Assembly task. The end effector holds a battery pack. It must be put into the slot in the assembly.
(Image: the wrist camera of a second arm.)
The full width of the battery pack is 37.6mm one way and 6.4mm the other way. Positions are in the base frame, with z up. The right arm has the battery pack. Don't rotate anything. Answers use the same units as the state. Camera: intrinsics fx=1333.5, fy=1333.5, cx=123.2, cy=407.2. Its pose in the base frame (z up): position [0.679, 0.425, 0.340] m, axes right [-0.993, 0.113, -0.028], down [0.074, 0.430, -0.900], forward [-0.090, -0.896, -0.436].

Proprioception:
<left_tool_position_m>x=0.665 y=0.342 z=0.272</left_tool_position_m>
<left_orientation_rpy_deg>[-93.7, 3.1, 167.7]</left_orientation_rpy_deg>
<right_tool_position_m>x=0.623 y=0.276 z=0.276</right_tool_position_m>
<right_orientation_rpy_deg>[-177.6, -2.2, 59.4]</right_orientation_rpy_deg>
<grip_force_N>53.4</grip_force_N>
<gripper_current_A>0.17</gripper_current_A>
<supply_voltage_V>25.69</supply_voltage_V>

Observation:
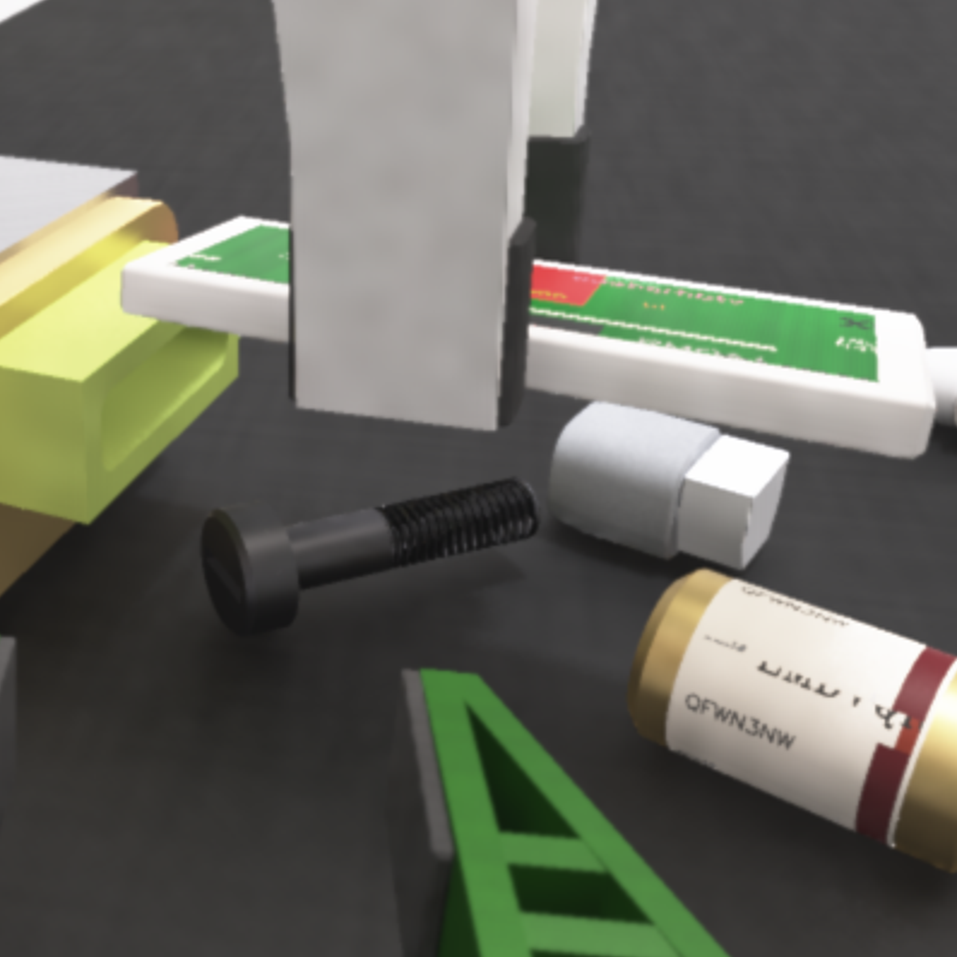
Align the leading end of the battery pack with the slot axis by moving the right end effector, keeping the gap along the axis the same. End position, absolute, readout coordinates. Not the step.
x=0.620 y=0.272 z=0.256
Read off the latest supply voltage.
25.69 V
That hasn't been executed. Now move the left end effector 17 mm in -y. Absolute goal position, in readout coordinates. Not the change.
x=0.665 y=0.325 z=0.272
